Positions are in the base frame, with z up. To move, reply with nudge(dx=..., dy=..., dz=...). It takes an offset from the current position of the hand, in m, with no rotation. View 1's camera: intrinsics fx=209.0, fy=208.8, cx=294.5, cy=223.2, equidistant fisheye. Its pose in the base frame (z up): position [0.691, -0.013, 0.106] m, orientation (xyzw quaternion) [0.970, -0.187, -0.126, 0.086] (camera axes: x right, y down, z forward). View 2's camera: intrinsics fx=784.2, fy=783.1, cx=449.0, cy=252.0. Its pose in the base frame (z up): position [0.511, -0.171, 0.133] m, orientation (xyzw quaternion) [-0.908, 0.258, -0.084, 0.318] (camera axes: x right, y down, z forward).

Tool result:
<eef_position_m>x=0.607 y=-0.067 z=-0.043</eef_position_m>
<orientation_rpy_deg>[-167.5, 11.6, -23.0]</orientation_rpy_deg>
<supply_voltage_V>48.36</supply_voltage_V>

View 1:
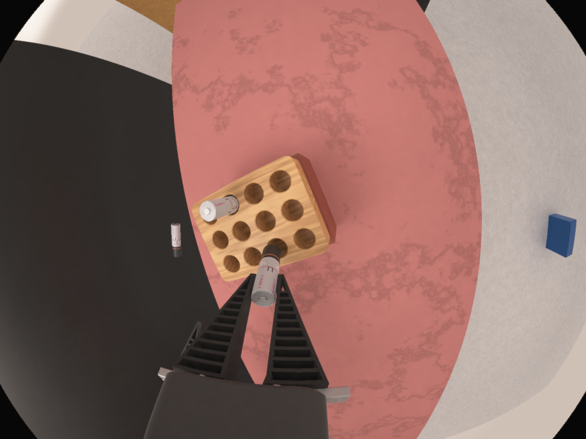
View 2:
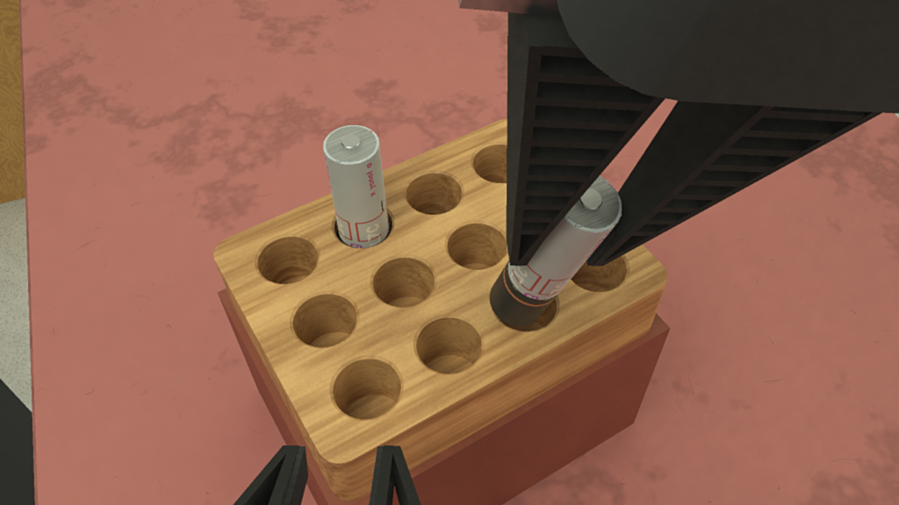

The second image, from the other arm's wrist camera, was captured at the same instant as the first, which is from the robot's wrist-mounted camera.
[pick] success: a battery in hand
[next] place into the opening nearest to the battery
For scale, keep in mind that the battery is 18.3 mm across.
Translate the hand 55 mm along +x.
nudge(dx=0.055, dy=0.000, dz=0.000)

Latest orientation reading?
[-167.5, 11.6, -23.0]
